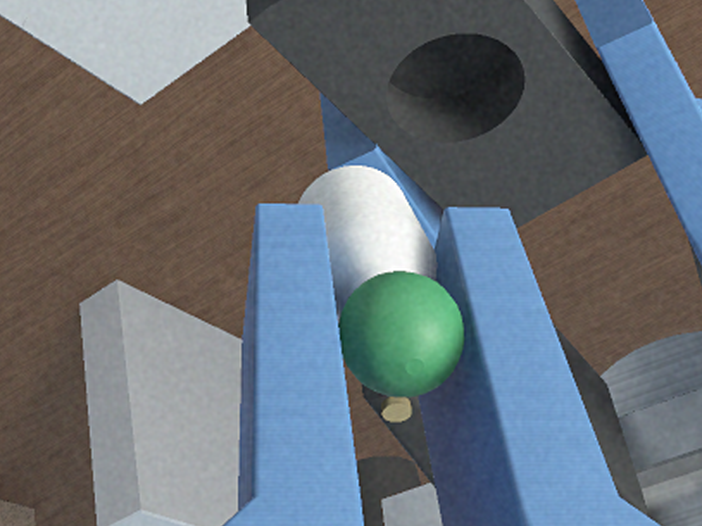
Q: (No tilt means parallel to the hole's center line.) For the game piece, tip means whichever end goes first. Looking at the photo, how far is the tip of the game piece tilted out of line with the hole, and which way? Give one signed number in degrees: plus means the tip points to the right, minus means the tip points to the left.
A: -8°

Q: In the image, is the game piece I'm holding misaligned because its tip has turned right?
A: No

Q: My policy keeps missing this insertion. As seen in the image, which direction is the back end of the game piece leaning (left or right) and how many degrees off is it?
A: Right, 8 degrees

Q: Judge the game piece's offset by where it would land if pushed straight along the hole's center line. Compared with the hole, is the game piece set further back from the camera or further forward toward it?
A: Further back

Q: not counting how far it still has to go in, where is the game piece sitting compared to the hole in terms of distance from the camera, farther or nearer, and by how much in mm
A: farther, 6 mm

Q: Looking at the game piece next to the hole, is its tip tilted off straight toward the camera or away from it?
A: Its tip is tilted off away from the camera.

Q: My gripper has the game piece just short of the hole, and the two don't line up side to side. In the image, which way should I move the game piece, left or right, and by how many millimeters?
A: Right, 16 mm

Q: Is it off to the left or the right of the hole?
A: left
